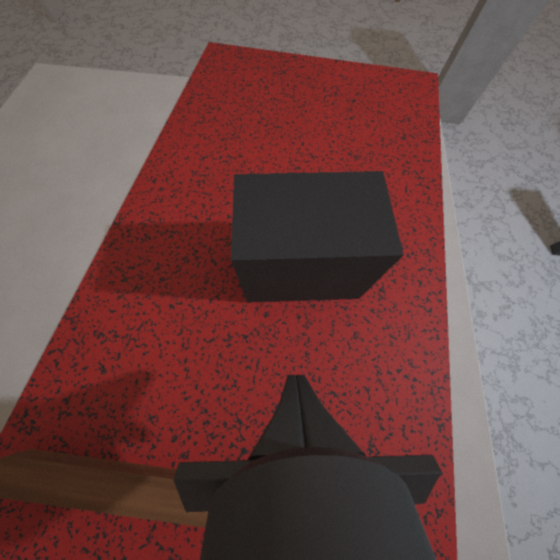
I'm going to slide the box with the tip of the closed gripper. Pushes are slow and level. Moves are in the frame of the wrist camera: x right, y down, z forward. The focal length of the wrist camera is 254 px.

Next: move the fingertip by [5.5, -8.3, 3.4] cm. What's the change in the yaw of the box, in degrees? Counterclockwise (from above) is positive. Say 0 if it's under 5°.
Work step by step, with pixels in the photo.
The push goes from [295, 376] to [376, 230].
In the photo, it goes mostly up.
The center of mass is at [305, 245]. Projected to the push's height, it's at [310, 223].
The push's line passes right of the center of mass.
Pushing up, right of the center of mass, turns it counterclockwise.
Answer: 23

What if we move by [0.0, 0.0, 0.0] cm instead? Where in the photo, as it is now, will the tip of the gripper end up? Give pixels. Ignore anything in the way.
[294, 376]

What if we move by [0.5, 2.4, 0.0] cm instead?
[306, 422]

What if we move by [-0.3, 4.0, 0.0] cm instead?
[290, 453]

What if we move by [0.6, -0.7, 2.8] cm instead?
[302, 348]
